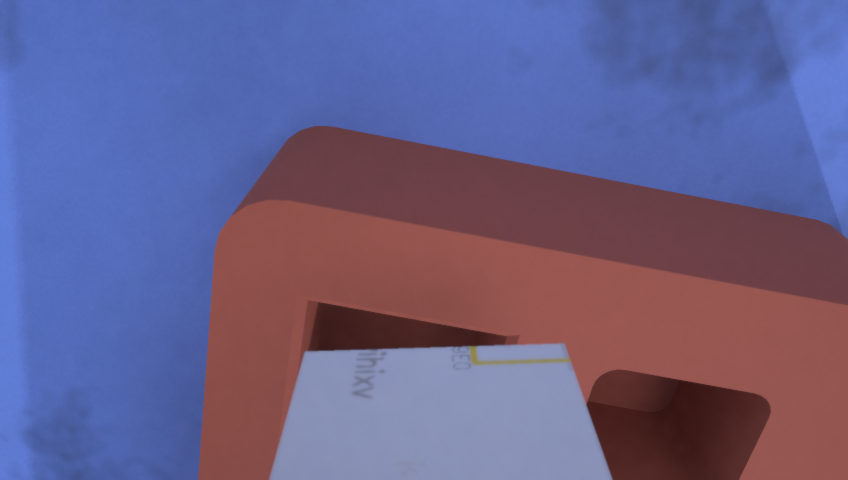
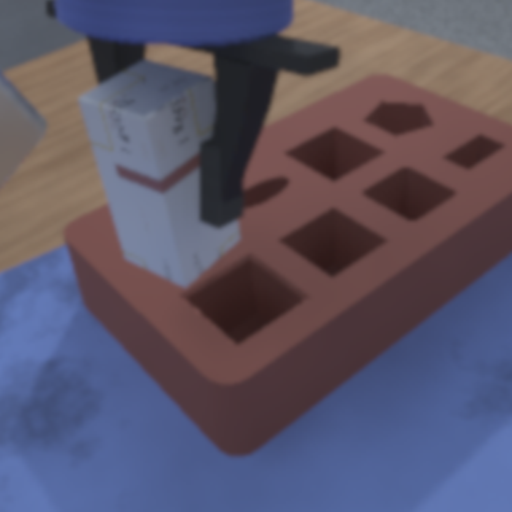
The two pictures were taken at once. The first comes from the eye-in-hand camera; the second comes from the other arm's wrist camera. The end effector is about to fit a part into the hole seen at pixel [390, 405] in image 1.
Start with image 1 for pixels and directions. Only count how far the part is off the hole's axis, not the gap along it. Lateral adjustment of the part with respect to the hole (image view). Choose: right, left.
Left
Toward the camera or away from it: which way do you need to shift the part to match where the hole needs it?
Away
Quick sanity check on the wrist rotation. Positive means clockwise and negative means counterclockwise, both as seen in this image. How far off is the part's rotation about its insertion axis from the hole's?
-13°
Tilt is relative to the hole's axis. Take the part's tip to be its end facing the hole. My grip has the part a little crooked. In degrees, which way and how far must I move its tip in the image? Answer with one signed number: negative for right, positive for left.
-2°
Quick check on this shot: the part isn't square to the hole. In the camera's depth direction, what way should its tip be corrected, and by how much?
Toward the camera, 2°
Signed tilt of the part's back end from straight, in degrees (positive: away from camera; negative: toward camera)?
-2°
